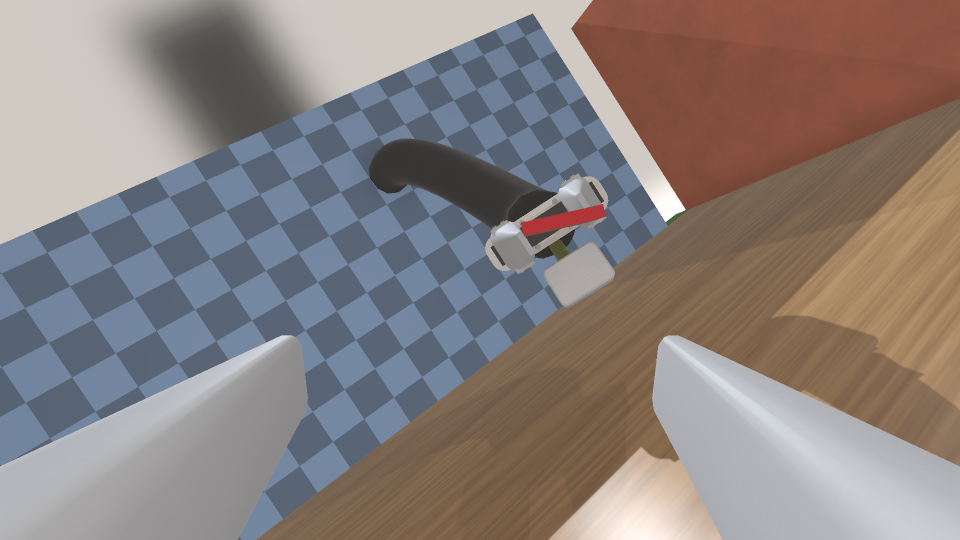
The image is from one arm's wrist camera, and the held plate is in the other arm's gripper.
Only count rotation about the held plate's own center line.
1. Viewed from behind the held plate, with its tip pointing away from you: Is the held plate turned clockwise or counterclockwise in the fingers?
Counterclockwise
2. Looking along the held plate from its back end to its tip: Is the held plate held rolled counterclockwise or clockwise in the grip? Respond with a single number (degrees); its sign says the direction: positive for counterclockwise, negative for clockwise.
20
